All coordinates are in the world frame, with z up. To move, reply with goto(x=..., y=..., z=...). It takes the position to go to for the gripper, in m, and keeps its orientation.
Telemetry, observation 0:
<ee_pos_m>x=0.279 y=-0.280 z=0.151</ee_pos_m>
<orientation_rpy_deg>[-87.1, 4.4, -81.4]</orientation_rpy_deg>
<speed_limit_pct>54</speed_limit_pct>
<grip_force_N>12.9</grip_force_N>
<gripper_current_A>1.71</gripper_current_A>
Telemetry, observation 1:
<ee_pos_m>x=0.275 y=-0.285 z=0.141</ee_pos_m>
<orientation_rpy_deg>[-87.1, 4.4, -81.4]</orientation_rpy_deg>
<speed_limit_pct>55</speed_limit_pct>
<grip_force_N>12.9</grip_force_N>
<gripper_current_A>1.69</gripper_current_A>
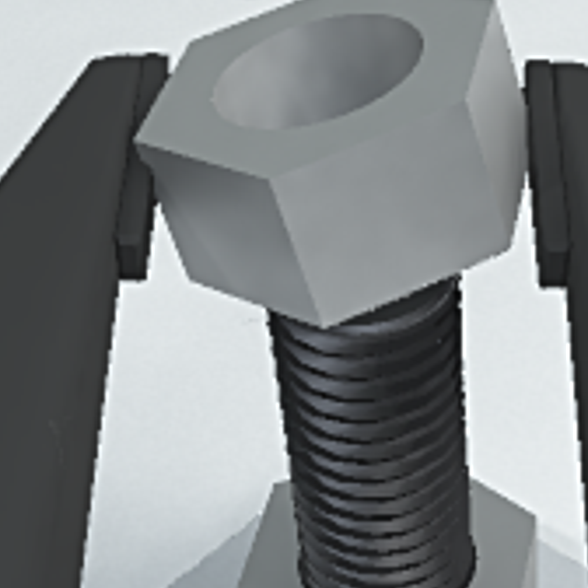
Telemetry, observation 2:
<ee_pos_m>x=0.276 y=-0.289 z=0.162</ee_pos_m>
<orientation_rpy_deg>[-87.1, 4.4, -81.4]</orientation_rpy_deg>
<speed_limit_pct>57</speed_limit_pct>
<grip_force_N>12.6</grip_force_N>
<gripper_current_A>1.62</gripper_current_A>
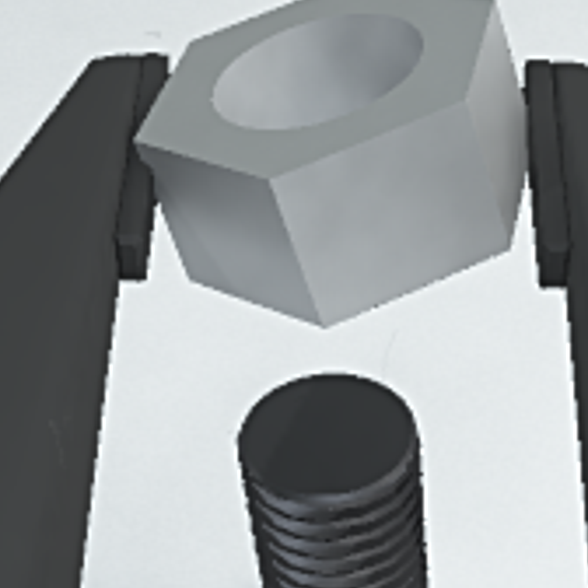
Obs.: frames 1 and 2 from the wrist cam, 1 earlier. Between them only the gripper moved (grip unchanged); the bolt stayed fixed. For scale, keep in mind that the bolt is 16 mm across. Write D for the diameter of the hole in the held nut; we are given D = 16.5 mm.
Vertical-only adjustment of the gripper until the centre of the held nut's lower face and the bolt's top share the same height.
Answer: goto(x=0.276, y=-0.289, z=0.138)
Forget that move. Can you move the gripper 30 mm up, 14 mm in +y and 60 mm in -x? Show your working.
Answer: Now at x=0.276 y=-0.289 z=0.162
Move by x=-0.060 y=0.014 z=0.030
x: 0.276 - 0.060 = 0.216
y: -0.289 + 0.014 = -0.275
z: 0.162 + 0.030 = 0.192
Final answer: goto(x=0.216, y=-0.275, z=0.192)
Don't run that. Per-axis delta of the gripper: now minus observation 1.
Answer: x=0.001 y=-0.004 z=0.021
